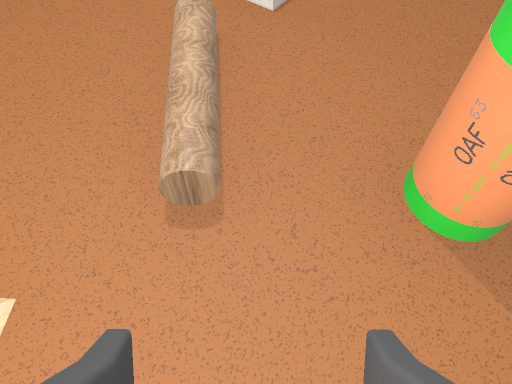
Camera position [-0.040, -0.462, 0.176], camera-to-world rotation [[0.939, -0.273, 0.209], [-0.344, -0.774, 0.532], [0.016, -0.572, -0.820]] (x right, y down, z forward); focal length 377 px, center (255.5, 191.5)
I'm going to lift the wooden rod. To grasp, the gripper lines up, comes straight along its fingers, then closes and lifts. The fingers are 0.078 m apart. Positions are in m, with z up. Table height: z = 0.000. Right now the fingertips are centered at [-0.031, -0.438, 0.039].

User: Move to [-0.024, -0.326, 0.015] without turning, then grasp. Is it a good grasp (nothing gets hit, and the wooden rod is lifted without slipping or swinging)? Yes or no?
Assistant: Yes

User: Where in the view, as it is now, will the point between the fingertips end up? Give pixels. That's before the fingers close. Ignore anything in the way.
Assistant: [192, 159]

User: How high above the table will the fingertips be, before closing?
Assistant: 0.015 m
